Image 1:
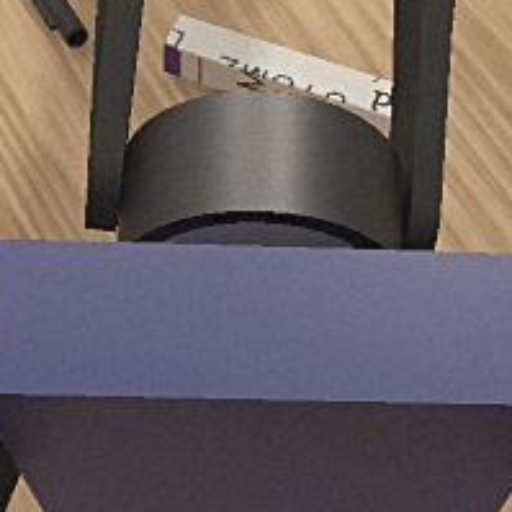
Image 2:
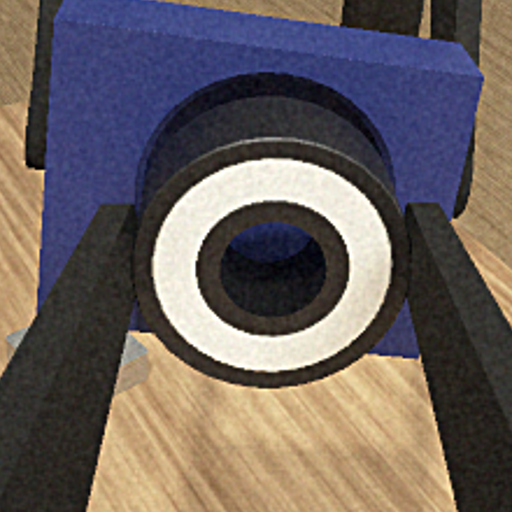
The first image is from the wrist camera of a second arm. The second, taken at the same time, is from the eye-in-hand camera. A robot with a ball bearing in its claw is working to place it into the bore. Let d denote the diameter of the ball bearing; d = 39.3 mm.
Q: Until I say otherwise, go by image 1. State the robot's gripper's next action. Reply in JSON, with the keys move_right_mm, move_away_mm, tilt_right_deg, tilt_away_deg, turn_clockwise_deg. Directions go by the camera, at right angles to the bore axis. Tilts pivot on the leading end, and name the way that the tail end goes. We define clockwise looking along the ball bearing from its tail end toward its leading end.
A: {"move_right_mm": 0.0, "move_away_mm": 0.0, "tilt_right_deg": 0, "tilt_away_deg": 0, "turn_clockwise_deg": 0}
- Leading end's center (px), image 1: (260, 284)
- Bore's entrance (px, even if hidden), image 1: (259, 336)
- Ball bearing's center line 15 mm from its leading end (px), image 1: (262, 189)
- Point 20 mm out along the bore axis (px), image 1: (262, 207)
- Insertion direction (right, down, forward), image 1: [0.00, 0.94, -0.35]
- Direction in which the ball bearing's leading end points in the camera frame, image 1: [0.00, 0.94, -0.34]
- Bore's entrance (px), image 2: (266, 198)
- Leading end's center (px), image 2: (268, 218)
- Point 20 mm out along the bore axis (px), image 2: (271, 254)
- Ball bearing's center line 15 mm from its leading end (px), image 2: (272, 262)
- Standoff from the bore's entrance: 8 mm
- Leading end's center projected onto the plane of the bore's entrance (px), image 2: (266, 198)
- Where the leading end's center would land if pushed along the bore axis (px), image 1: (259, 336)
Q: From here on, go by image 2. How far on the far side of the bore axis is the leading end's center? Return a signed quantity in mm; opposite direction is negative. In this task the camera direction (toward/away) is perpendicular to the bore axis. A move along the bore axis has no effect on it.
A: 0
